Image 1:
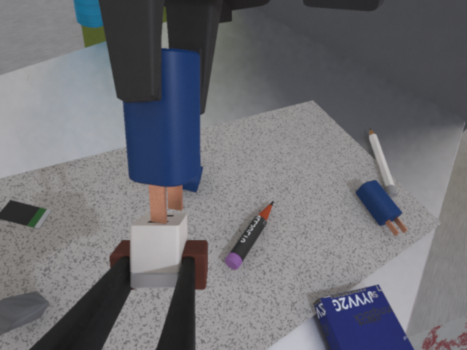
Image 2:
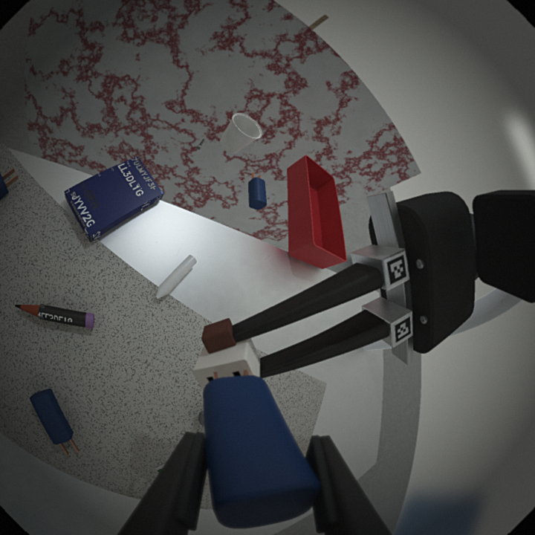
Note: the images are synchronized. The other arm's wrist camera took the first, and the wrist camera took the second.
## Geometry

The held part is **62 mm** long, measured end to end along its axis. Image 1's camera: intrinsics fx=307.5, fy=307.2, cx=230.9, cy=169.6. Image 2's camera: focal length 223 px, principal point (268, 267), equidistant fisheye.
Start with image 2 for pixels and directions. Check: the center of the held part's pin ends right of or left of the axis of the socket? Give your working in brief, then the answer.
Tip at (230, 376), socket at (225, 380)
Gap along the axis ≈ 2.0 mm
Pushed straight in, it lands at (231, 373)
Its miss has a component of 4.0 px right
Scale that way ≈ 2.27 px/mm
Offset = 4.0 / 2.27 = 1.8 mm
So: right

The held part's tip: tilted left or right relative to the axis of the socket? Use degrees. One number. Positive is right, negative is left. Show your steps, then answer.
Tip at (230, 376)
50 mm back along its center line: (256, 475)
If it were straight, that would be at (211, 483)
The difference has a component of 42.0 px right
At about 3.9 px/mm, that's 42.0 / 3.9 = 10.8 mm
Its back end leans asin(10.8 / 50) = 12° that way, so its tip points left
So: -12

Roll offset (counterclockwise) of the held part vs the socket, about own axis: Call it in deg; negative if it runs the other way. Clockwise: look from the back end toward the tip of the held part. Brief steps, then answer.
Across its tip, its midline runs from (214, 377) to (246, 375)
Matched to the socket, that would run from (215, 382) to (245, 370)
So it's rolled about 20° clockwise
So: -20

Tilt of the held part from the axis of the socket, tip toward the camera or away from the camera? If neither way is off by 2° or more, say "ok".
away

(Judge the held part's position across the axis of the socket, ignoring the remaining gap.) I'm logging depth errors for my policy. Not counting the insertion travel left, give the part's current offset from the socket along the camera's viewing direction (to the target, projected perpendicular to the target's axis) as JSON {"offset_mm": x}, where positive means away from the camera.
{"offset_mm": -5.1}

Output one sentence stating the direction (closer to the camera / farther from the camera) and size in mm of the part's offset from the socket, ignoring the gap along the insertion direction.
The part is 5.1 mm closer to the camera.
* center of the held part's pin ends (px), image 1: (167, 215)
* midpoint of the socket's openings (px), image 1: (161, 218)
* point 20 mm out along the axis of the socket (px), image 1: (161, 170)
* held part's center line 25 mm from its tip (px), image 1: (165, 155)
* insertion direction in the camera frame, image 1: [-0.01, 1.00, 0.04]
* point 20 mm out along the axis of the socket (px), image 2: (218, 413)
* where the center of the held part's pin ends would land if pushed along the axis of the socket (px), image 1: (167, 220)
